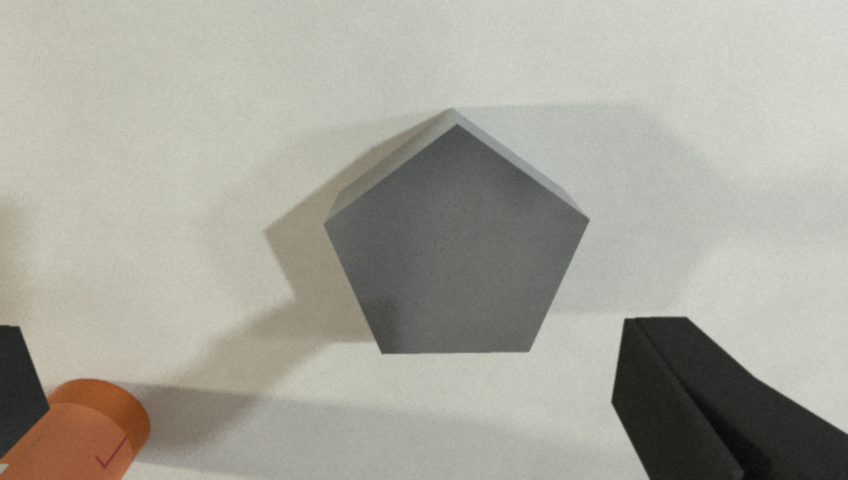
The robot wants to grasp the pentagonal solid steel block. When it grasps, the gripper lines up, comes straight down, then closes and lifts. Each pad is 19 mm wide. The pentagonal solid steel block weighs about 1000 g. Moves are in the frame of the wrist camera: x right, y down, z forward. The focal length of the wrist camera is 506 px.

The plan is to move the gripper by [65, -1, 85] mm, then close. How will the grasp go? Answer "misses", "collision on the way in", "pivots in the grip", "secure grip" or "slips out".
collision on the way in
